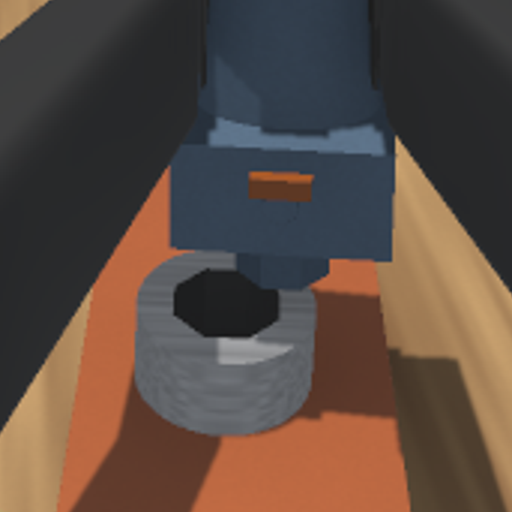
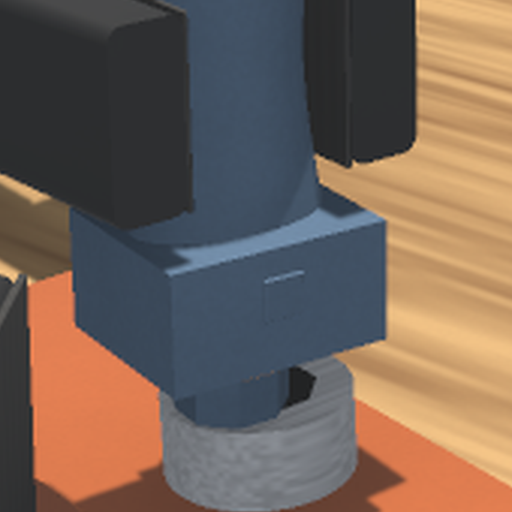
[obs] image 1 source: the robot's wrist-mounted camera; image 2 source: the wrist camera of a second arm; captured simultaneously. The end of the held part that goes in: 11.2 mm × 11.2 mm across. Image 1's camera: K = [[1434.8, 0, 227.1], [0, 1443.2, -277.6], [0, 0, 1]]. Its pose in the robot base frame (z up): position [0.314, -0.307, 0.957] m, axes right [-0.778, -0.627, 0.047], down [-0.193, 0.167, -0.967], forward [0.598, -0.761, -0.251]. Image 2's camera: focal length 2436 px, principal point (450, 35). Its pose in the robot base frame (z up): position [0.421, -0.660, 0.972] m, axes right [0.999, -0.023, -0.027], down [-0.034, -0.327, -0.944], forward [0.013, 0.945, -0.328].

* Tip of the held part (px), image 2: (232, 404)
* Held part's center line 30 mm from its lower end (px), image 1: (287, 32)
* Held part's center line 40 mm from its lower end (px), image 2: (221, 41)
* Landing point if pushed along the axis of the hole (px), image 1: (282, 277)
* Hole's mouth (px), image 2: (256, 386)
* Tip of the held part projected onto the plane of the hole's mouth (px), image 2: (233, 423)
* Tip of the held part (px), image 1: (283, 261)
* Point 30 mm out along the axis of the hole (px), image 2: (241, 128)
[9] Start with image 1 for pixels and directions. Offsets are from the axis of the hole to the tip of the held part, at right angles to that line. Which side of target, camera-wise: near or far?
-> Far.
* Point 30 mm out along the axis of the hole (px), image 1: (239, 69)
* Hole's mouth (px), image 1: (226, 302)
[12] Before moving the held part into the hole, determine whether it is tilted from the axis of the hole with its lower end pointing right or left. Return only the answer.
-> Right
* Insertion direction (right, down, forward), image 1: [-0.05, 0.97, 0.25]
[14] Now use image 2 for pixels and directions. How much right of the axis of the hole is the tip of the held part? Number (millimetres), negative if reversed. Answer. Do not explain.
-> -3
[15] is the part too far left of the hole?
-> yes
